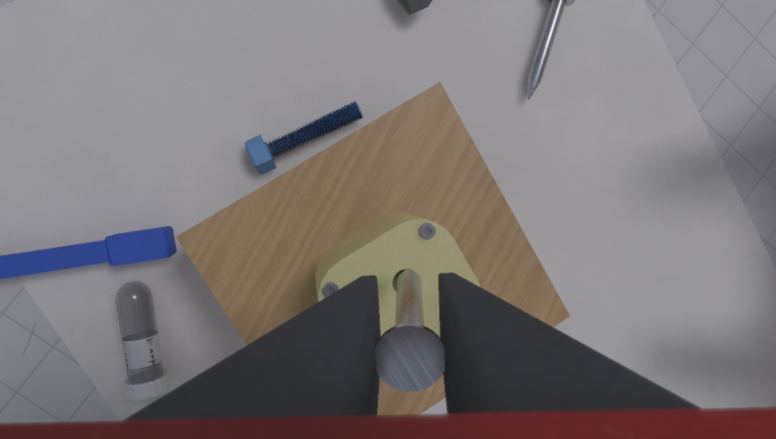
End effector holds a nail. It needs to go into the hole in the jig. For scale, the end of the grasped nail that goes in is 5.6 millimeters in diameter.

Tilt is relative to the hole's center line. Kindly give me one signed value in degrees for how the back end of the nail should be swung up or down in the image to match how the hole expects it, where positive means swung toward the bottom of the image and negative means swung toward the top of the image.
-10.6°
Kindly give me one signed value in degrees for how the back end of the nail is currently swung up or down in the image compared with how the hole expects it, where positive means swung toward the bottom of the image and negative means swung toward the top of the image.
+10.6°
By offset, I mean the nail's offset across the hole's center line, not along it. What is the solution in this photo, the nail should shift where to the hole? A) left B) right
B
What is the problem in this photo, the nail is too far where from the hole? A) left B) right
A
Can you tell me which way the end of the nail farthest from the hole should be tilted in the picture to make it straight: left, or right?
Right
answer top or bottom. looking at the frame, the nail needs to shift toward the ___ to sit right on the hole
bottom
